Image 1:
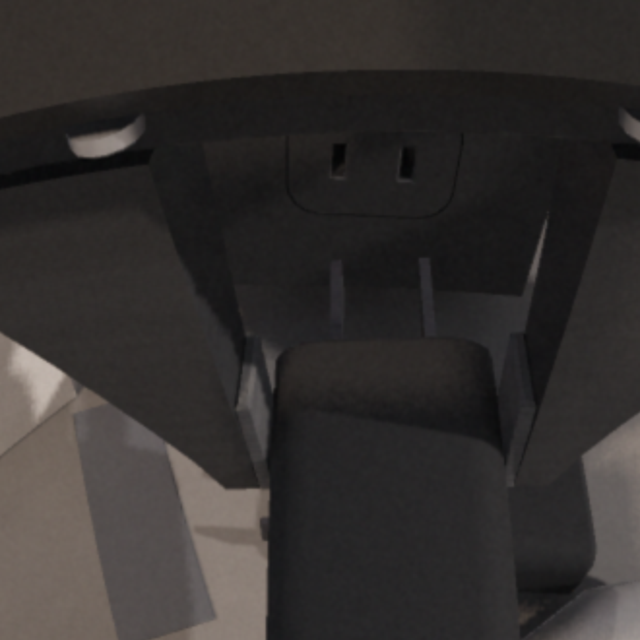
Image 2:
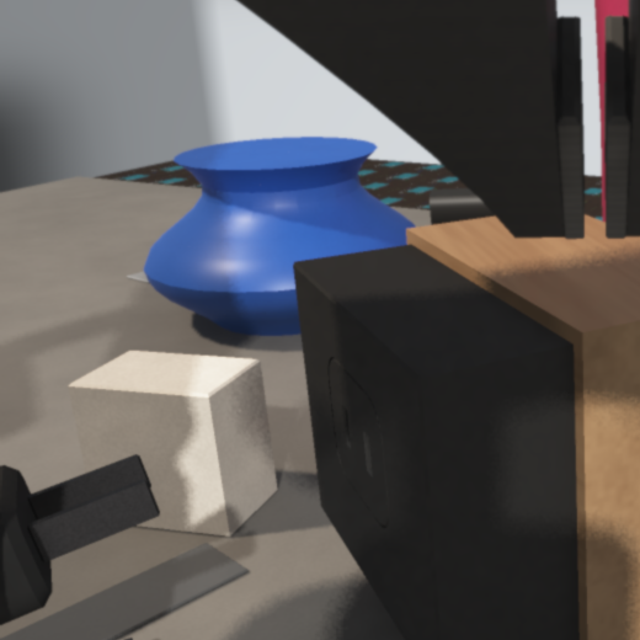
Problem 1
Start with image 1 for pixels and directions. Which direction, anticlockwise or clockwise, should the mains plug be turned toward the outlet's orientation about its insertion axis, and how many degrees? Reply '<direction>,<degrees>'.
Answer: clockwise,6
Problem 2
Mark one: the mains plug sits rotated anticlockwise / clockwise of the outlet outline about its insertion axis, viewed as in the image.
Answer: anticlockwise
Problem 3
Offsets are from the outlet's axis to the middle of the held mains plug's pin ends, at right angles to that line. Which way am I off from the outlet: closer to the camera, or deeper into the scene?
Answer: Closer to the camera.
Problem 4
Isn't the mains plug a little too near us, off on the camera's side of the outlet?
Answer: Yes
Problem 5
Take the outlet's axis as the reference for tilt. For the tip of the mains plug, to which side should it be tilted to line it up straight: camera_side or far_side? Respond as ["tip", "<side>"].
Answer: ["tip", "far_side"]
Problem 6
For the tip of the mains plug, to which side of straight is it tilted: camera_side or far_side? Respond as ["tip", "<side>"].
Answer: ["tip", "camera_side"]
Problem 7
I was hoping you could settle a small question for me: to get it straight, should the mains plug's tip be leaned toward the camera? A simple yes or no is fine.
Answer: No
